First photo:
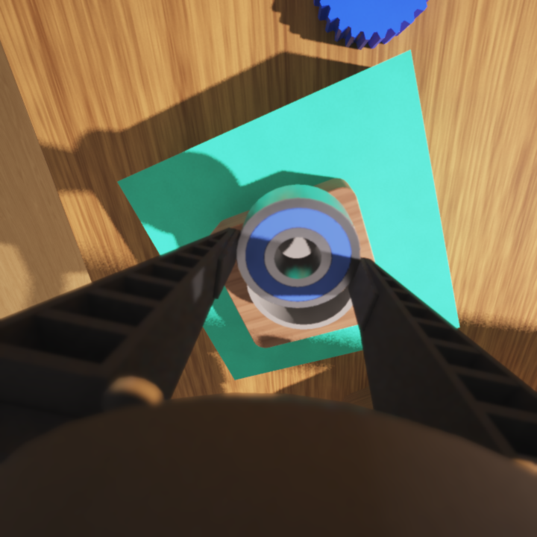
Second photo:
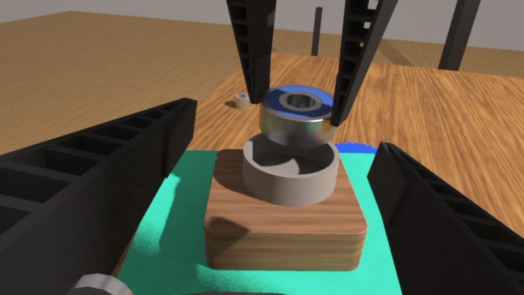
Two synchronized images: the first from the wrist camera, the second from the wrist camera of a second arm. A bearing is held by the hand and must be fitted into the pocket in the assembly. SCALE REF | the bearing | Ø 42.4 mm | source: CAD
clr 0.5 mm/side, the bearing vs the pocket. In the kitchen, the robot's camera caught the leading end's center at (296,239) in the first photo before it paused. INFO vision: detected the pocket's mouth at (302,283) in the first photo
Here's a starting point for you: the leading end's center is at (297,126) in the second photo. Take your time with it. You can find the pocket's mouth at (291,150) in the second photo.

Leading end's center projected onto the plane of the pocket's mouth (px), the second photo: (296,132)
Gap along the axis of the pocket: 3.7 mm
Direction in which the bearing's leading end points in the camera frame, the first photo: [0.04, -0.50, 0.86]
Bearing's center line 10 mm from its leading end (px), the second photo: (299,110)
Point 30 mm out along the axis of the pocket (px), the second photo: (295,94)
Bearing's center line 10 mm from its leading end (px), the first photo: (297,251)
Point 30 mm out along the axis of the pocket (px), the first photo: (302,326)

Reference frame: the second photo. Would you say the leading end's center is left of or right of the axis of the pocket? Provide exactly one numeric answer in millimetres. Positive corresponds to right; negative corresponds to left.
2.1
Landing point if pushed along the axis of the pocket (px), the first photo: (297,236)

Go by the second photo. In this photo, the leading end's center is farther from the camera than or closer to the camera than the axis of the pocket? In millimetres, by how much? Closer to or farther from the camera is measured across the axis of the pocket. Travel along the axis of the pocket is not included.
21.2 mm farther

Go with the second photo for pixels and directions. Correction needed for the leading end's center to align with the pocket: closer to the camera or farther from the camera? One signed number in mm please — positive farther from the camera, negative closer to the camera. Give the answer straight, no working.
-21.2

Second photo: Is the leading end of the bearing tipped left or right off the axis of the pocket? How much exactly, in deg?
1° left

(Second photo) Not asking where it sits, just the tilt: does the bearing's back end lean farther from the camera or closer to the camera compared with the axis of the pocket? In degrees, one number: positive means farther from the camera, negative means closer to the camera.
-5

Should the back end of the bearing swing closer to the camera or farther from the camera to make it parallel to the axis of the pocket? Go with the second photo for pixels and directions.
Farther

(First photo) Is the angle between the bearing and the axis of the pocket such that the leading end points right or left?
Left

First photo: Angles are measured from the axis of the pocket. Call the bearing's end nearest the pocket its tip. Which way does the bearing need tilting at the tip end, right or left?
Right
